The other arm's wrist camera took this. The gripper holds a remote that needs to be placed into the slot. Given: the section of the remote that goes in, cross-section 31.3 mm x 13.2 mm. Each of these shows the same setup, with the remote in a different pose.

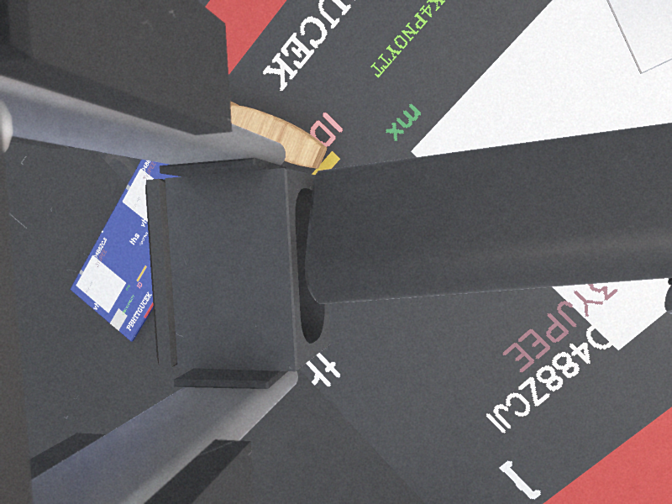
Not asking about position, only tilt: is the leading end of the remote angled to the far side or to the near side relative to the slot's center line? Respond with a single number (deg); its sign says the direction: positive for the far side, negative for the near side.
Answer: -3
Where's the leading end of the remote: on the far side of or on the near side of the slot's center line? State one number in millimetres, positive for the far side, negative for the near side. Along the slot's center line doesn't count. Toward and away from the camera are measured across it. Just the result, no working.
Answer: -4
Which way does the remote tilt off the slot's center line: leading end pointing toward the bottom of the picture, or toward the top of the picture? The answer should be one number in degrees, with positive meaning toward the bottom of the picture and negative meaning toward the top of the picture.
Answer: +3

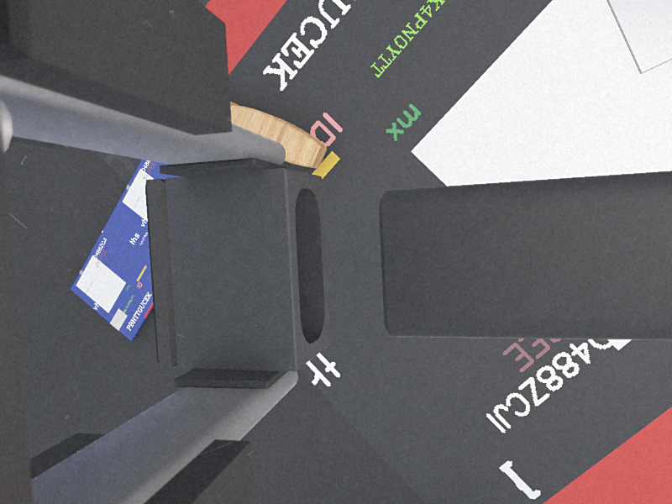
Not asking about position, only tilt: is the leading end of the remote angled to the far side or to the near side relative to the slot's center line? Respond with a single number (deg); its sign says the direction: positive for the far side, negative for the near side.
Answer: 0
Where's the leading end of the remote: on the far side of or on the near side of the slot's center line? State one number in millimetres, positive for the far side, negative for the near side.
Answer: 0
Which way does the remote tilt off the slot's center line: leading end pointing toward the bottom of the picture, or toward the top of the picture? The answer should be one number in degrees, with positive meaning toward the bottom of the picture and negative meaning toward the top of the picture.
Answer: 0

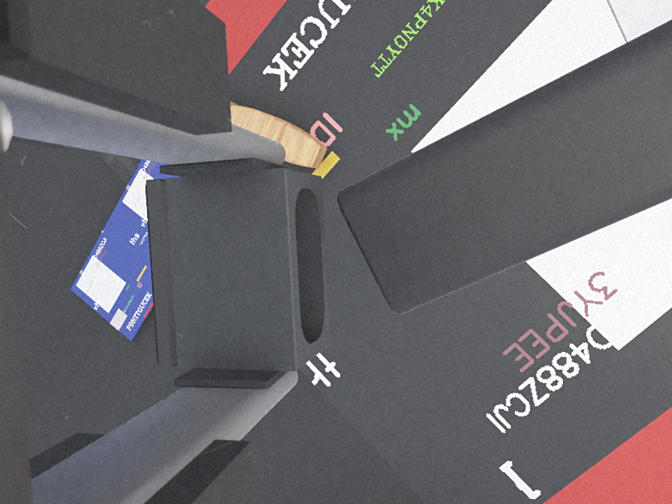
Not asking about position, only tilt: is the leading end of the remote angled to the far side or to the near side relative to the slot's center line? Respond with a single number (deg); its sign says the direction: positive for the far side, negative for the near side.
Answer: +1
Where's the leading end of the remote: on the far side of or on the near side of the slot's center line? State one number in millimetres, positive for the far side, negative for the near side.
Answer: +5
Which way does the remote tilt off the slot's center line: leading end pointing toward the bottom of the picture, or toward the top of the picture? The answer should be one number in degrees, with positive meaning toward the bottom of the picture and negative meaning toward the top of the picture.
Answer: +23

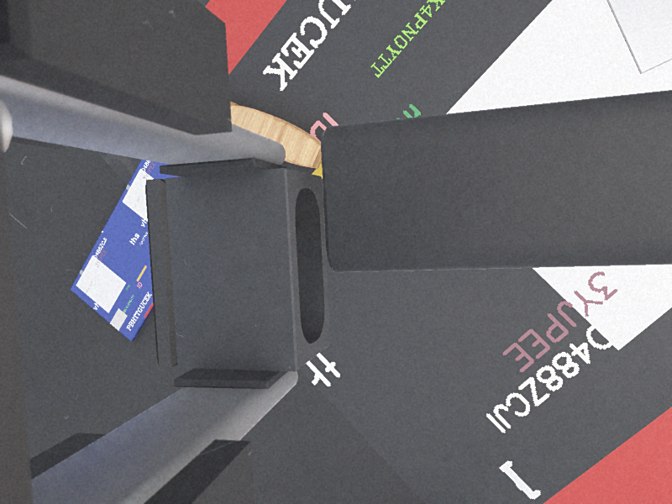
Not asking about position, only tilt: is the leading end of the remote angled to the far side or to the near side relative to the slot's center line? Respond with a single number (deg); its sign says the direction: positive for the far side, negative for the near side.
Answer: 0
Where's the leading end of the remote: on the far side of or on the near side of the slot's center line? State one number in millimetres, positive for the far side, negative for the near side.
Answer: -2
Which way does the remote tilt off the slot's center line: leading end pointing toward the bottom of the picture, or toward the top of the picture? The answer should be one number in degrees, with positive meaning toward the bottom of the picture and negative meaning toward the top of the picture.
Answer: 0
